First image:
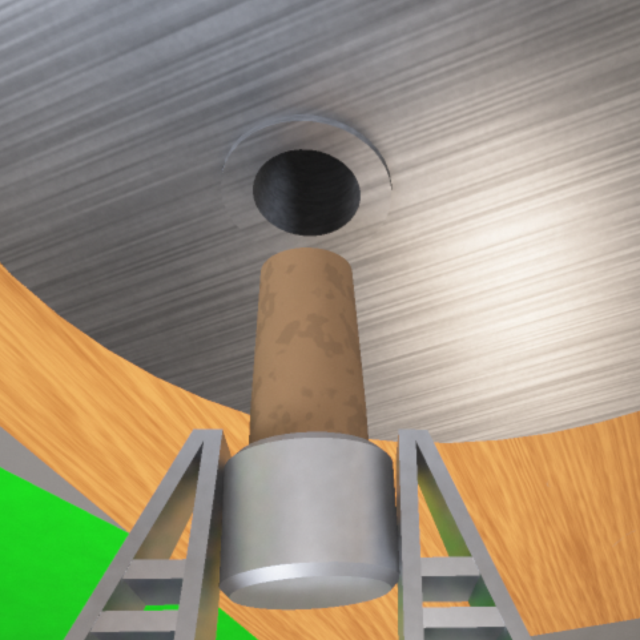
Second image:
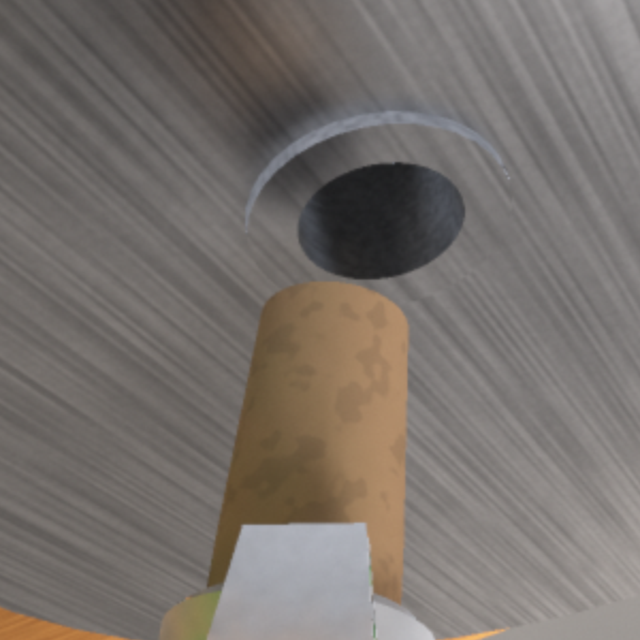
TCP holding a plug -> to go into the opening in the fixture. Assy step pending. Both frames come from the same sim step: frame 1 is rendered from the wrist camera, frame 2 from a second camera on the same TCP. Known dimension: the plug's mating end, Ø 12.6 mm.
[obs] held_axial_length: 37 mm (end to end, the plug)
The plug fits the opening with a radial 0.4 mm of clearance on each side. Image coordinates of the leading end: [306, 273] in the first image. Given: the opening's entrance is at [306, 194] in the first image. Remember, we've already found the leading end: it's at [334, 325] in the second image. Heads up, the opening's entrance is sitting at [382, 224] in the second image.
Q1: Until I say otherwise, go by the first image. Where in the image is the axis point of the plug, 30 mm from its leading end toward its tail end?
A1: [310, 519]

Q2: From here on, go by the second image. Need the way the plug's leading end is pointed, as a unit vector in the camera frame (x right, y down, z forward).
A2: [0.04, -0.86, 0.51]

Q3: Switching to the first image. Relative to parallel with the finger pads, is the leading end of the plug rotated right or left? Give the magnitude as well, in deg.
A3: Left, 3°

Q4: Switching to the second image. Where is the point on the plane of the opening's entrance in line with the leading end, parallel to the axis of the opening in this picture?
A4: [318, 236]

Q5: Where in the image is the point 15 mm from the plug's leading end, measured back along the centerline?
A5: [314, 505]

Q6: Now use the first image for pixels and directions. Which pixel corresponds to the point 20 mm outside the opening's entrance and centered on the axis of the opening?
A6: [296, 308]

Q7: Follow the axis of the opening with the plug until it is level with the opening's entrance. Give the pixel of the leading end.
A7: [310, 226]

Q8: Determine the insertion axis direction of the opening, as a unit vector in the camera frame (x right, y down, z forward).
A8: [-0.03, -0.72, 0.70]

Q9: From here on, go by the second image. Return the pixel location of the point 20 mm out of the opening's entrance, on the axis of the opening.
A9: [429, 433]

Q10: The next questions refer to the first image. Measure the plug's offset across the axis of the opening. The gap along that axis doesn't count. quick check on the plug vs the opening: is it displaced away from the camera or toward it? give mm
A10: away from the camera, 5 mm

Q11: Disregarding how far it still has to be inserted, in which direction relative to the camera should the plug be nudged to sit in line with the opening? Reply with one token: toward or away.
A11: toward

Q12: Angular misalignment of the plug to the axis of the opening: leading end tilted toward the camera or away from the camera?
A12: Toward

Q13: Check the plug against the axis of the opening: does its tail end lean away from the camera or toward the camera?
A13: Away

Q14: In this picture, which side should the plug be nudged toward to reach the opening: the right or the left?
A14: It should be nudged toward the left.

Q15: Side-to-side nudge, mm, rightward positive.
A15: -1 mm
